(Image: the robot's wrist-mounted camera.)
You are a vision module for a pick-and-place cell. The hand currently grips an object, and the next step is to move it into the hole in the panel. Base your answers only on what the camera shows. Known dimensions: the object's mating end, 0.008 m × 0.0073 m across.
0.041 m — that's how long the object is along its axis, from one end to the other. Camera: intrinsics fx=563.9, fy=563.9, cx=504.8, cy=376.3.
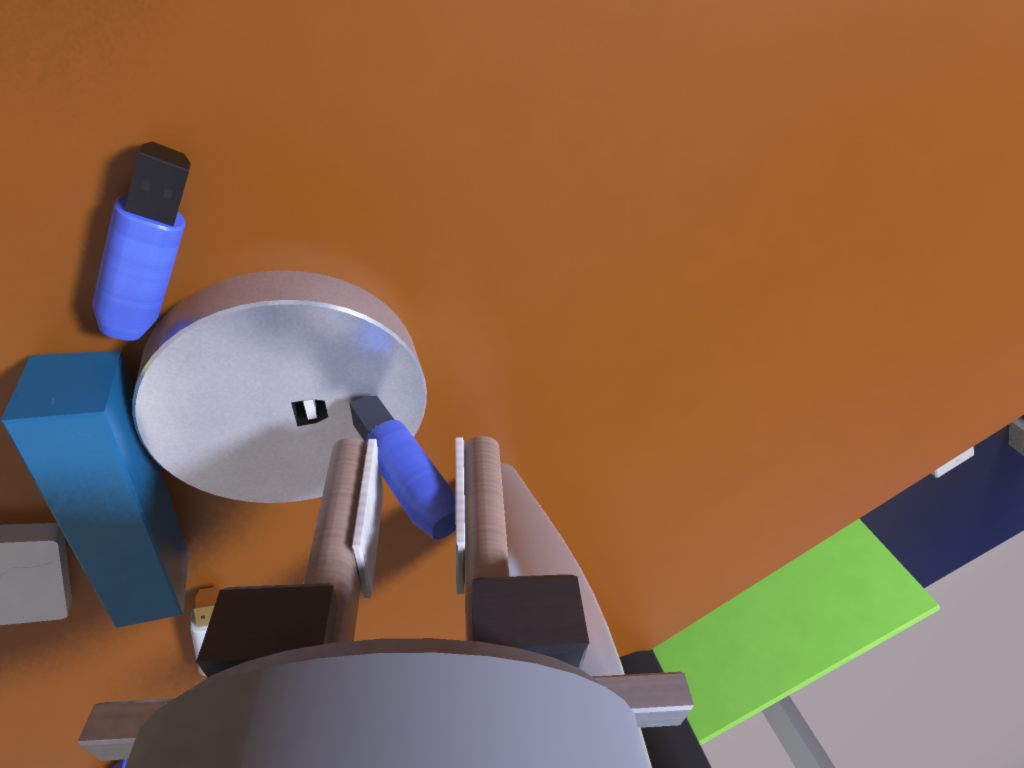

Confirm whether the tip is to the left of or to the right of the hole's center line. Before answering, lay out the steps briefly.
Tip at x=364, y=408, hole at x=310, y=411
Gap along the axis ≈ 2.5 mm
Pushed straight in, it lands at x=363, y=401
Its miss has a component of 53.5 px to the right
Scale that way ≈ 4.09 px/mm
Offset = 53.5 / 4.09 = 13.1 mm
Final answer: right
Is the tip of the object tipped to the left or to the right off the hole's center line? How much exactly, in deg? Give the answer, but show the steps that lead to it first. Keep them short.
Tip at x=364, y=408
30 mm back along its center line: x=420, y=489
If it were straight, that would be at x=383, y=501
The difference has a component of 39.2 px to the right
At about 4.62 px/mm, that's 39.2 / 4.62 = 8.5 mm
Its tail end leans asin(8.5 / 30) = 16° that way, so its tip points to the left
Final answer: left, 16°
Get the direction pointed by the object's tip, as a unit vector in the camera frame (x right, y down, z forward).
[-0.57, -0.57, 0.59]
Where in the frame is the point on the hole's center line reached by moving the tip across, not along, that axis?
x=311, y=418
